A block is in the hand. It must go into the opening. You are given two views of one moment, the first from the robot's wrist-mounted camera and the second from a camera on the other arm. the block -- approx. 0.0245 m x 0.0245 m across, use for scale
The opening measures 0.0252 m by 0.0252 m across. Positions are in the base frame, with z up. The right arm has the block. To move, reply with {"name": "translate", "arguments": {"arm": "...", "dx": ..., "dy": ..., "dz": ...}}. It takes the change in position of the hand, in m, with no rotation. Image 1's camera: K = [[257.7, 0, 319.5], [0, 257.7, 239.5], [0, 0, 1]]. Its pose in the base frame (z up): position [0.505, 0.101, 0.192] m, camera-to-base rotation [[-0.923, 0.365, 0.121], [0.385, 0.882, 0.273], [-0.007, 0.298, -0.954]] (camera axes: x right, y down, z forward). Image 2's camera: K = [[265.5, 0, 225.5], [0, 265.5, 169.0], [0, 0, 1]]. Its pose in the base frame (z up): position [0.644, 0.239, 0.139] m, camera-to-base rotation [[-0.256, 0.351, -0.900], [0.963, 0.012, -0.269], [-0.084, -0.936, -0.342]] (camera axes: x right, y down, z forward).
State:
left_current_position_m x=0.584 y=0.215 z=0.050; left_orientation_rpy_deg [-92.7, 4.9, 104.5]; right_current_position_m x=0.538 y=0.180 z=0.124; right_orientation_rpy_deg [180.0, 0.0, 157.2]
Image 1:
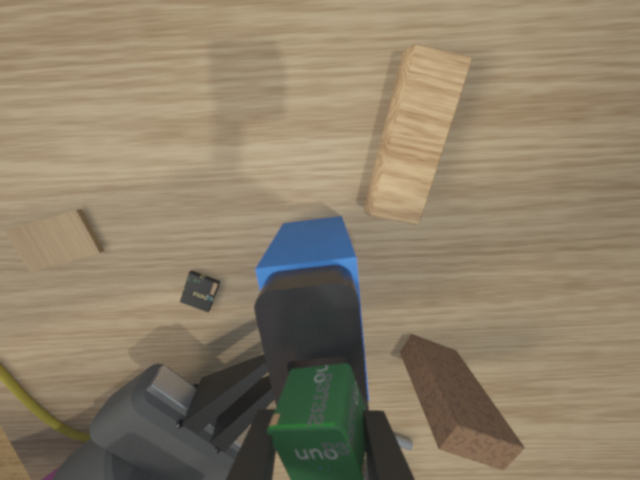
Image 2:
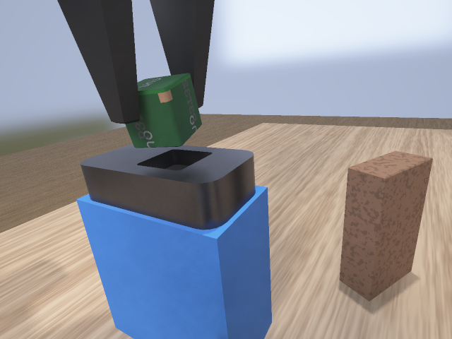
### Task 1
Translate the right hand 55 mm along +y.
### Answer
{"name": "translate", "arguments": {"arm": "right", "dx": 0.000, "dy": 0.055, "dz": 0.000}}
